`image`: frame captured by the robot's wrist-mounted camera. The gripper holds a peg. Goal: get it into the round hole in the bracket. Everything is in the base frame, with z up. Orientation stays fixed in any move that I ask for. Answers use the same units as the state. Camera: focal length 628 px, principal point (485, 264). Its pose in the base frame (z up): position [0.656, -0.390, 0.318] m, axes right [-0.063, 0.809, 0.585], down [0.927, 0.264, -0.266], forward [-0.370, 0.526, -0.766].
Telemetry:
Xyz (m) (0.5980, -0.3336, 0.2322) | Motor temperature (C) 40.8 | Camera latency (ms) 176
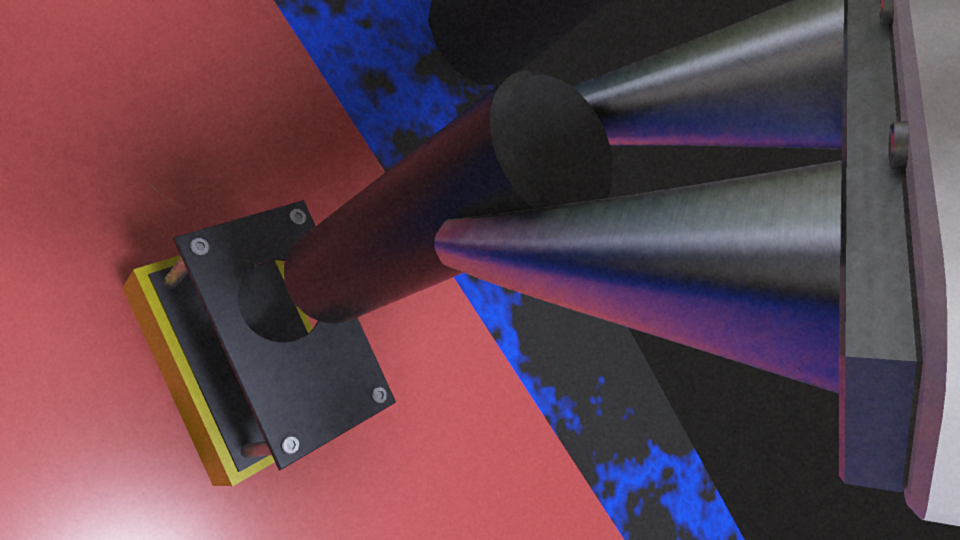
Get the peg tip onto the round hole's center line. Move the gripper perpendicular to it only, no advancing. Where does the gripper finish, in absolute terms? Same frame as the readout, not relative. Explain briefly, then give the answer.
Now at (0.5980, -0.3336, 0.2322)
Move by (-0.0029, 0.0000, 0.0000)
x: 0.5980 - 0.0029 = 0.5951
y: -0.3336 + 0.0000 = -0.3336
z: 0.2322 + 0.0000 = 0.2322
Final answer: (0.5951, -0.3336, 0.2322)
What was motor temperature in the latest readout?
40.8 C
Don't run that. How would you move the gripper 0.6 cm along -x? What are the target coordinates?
(0.5920, -0.3336, 0.2322)
